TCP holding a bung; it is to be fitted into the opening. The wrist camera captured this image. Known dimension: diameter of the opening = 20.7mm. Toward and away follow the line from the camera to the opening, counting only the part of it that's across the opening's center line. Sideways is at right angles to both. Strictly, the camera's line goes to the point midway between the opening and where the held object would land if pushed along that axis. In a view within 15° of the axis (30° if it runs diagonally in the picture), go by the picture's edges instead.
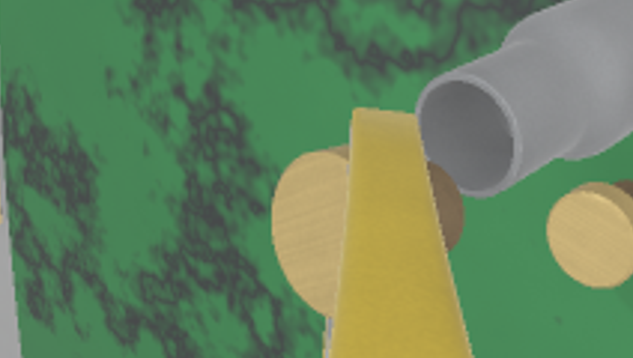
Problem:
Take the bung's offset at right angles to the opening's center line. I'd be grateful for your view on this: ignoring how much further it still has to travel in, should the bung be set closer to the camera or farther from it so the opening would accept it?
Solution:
closer

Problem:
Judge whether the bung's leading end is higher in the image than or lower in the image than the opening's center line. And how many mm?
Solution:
7.7 mm lower

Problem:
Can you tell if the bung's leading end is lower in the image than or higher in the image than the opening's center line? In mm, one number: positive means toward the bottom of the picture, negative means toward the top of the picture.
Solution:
7.7

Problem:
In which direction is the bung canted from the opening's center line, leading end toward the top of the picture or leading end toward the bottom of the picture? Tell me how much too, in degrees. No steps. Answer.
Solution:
9° down

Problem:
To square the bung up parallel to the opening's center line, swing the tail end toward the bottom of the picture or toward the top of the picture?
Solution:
Down

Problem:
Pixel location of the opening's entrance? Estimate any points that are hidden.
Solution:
(464, 136)

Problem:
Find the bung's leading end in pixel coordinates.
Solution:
(425, 208)

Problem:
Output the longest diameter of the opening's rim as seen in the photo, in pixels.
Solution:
116

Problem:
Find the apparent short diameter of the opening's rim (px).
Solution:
87

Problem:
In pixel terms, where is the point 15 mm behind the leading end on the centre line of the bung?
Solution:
(366, 226)

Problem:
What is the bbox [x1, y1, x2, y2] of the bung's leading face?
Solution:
[388, 159, 464, 256]

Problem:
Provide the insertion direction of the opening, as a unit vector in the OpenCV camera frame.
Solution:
[0.65, -0.30, 0.70]

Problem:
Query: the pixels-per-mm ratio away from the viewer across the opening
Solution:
4.2

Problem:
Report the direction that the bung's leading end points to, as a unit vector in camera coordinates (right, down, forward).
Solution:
[0.68, -0.14, 0.72]

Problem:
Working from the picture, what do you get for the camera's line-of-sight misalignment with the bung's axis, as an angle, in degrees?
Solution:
43

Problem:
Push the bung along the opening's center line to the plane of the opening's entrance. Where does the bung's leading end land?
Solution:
(460, 188)
